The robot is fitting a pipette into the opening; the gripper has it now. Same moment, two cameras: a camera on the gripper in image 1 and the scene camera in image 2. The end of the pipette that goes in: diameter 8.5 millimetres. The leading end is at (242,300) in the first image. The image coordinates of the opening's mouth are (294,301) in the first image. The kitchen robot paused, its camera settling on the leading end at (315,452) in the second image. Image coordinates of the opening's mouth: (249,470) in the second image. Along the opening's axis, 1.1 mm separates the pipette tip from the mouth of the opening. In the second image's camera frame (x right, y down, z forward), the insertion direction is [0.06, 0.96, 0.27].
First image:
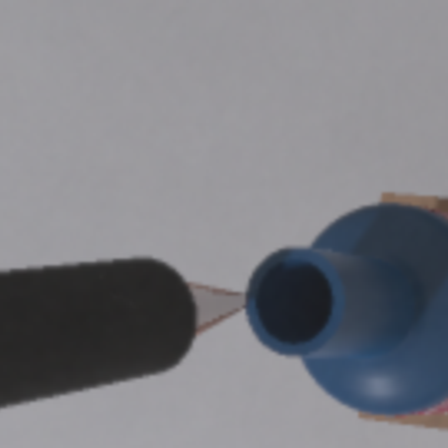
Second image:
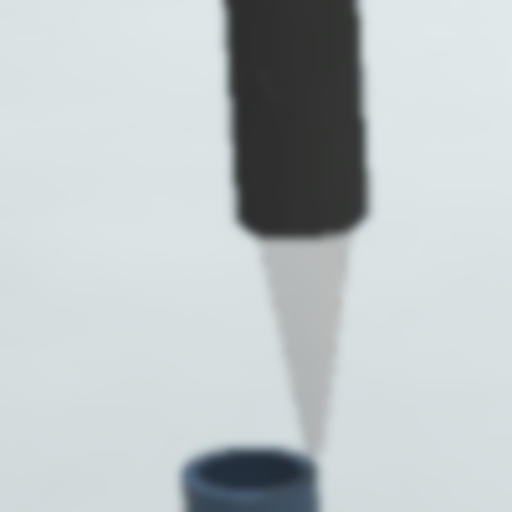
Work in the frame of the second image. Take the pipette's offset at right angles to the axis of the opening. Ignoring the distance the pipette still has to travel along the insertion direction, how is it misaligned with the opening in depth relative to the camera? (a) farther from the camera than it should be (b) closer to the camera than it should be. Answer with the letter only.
a

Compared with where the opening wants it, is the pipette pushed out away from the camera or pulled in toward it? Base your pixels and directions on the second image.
Pushed out

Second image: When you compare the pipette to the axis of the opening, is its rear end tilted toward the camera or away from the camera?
Away

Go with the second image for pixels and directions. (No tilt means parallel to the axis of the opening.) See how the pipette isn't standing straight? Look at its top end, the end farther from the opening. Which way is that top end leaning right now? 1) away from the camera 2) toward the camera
1
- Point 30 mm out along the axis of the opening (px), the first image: (158,290)
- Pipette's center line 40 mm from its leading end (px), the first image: (39,332)
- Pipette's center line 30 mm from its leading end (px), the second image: (297,119)
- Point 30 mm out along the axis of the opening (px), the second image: (236,146)
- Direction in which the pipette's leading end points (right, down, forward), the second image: [0.07, 0.98, 0.17]
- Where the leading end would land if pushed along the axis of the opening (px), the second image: (315,464)
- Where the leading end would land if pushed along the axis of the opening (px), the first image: (247,301)
